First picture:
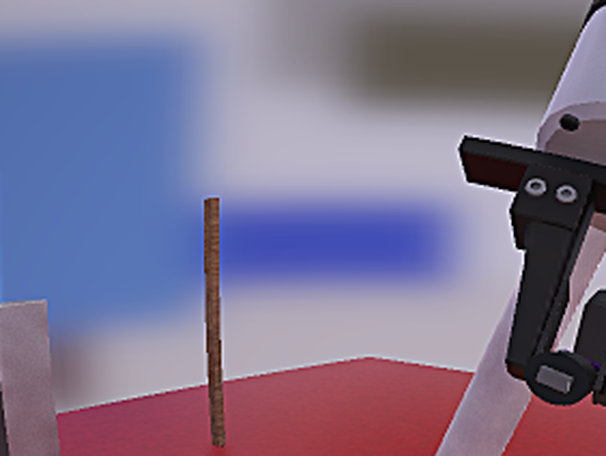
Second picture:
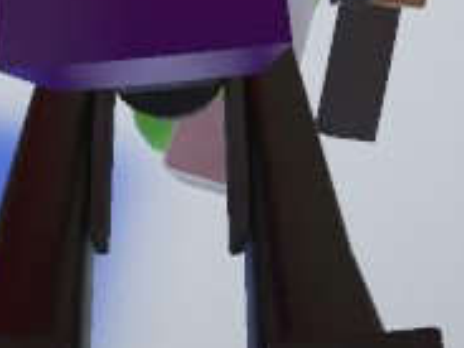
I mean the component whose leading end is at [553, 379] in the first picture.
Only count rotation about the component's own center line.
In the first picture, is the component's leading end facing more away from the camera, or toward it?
toward
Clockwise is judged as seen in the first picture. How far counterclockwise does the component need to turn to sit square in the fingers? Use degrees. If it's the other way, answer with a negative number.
6
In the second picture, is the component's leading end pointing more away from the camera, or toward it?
away
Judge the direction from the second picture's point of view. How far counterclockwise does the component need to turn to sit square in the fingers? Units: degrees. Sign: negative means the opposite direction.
-6
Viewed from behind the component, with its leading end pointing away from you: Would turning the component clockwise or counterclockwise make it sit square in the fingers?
clockwise
